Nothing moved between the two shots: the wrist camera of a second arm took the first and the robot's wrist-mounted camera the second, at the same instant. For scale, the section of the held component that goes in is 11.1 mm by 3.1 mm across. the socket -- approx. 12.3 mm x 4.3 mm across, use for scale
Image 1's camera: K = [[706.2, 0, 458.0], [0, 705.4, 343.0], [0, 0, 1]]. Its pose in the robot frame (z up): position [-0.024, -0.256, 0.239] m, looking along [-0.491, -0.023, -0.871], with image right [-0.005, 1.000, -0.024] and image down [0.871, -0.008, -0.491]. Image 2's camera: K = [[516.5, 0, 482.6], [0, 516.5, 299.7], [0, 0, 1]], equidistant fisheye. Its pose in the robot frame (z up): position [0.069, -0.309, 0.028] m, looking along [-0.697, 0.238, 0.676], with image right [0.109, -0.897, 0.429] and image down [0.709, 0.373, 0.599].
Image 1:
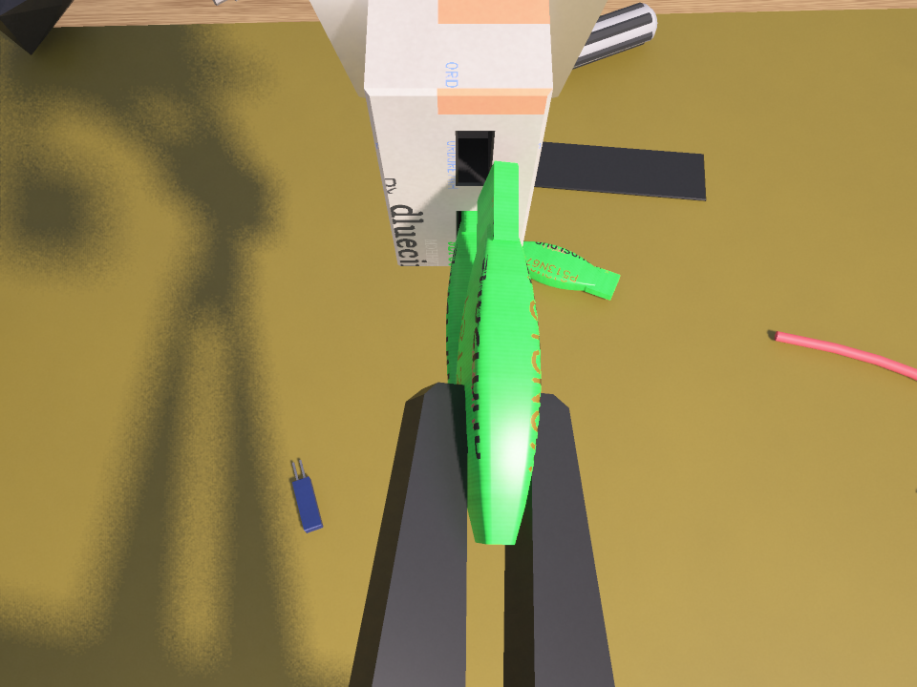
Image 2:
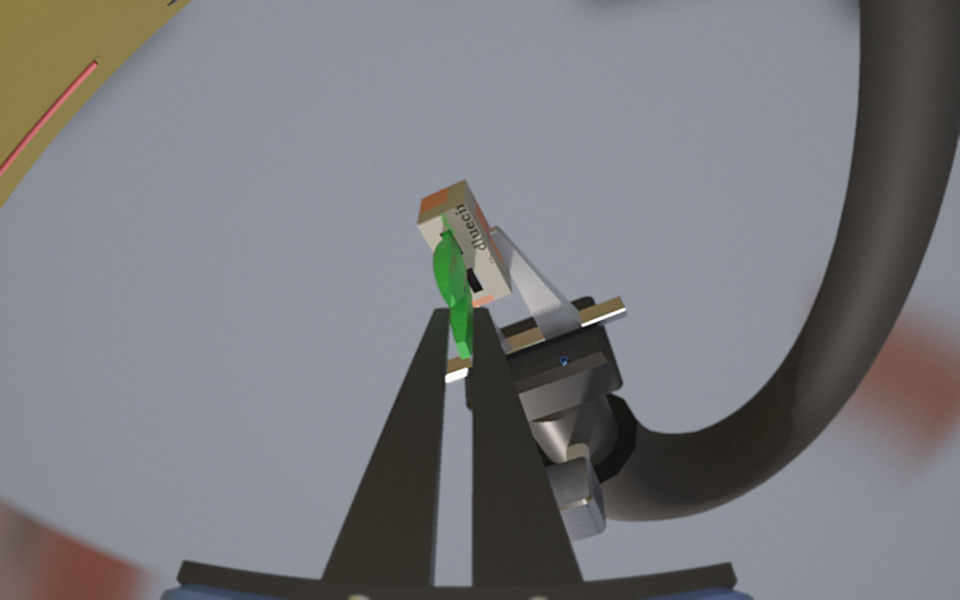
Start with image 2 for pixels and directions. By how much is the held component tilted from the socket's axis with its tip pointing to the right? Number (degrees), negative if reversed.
1
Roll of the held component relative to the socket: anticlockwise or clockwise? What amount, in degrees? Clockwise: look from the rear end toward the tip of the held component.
10° clockwise
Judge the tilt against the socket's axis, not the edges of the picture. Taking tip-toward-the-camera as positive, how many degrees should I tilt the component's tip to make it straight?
4 degrees
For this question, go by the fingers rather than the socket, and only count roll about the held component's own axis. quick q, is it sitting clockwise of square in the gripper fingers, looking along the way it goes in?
no
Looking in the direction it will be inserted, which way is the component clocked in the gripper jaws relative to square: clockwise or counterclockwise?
Counterclockwise
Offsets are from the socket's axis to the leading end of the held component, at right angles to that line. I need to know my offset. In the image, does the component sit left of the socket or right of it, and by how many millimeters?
Left of it, 3.1 mm
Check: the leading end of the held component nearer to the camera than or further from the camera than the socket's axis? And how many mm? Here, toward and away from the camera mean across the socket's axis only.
0.4 mm further
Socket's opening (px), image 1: [474, 160]
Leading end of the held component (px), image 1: [496, 181]
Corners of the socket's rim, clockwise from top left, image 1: [457, 132], [492, 132], [488, 184], [457, 184]
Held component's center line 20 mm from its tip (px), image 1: [495, 327]
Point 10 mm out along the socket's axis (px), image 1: [474, 228]
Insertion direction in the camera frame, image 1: [0.00, -0.95, 0.32]
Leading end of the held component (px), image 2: [465, 285]
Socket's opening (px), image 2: [472, 280]
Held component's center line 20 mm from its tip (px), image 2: [464, 310]
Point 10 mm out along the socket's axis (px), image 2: [472, 294]
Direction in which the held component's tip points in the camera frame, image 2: [-0.01, -0.52, 0.85]
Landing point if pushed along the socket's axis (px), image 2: [465, 281]
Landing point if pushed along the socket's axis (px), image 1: [496, 164]
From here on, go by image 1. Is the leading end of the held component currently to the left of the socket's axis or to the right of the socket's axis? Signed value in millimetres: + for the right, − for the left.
2.9
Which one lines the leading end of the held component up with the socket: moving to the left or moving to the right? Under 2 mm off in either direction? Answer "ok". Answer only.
Left
